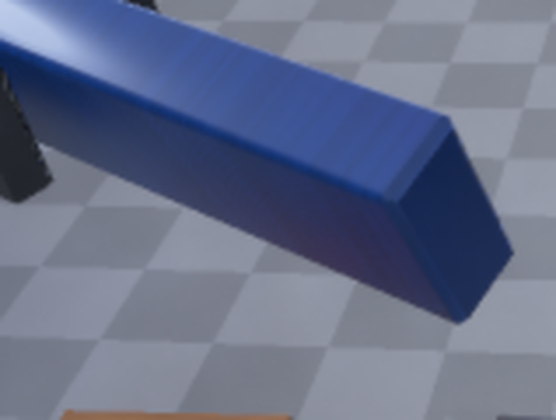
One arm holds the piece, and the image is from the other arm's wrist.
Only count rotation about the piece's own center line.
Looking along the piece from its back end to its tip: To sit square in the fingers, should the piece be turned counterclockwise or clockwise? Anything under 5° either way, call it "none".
Counterclockwise

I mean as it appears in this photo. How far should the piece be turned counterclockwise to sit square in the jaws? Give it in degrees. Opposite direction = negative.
-19

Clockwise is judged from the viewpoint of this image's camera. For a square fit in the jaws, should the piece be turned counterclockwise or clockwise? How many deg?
Clockwise, 19°

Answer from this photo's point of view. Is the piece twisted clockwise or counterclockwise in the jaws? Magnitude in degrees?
Counterclockwise, 19°
